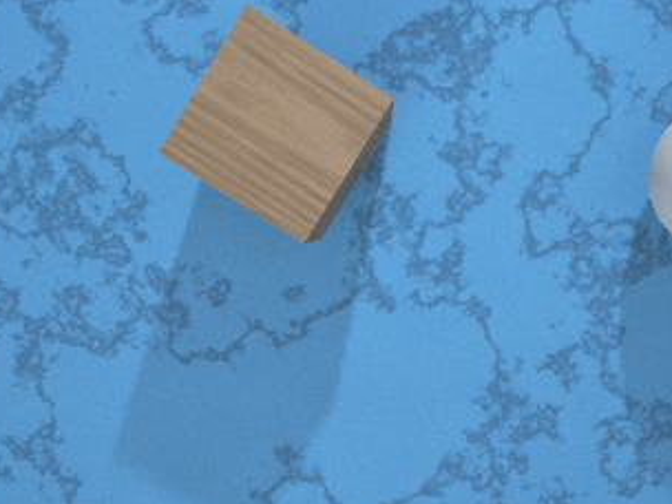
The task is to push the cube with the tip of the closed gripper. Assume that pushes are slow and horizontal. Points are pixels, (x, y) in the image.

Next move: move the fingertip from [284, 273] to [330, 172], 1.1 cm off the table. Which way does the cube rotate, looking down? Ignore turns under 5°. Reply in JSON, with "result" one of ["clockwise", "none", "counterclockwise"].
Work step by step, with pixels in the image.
In the image, it goes mostly up.
The center of mass is at [288, 136]. Projected to the push's height, it's at [294, 142].
The push's line passes right of the center of mass.
Pushing up, right of the center of mass, turns it counterclockwise.
Answer: {"result": "counterclockwise"}
